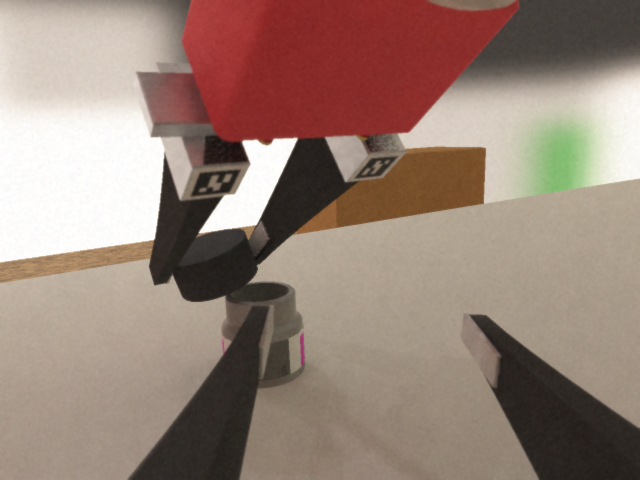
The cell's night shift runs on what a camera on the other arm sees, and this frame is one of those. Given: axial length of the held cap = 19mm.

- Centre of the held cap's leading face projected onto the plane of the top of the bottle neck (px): (221, 292)
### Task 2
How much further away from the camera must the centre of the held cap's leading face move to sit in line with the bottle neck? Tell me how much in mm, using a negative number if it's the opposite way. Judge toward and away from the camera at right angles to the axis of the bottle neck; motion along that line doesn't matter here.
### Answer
-4.0
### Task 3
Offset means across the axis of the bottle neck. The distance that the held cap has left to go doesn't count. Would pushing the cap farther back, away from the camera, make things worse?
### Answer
Yes
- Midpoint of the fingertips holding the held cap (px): (206, 266)
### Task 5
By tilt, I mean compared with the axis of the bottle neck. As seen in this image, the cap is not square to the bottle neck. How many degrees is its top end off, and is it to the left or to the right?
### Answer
15 degrees, to the left
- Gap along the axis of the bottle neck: 6.3 mm
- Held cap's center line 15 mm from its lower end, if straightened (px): (217, 251)
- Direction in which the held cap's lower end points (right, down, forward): [0.27, 0.89, 0.37]
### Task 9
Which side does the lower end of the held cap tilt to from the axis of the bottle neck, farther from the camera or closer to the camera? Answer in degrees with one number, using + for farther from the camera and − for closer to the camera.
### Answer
7
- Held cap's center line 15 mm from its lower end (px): (209, 253)
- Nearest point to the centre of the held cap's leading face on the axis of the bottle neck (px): (259, 279)
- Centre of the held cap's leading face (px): (220, 280)
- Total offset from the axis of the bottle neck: 19.4 mm
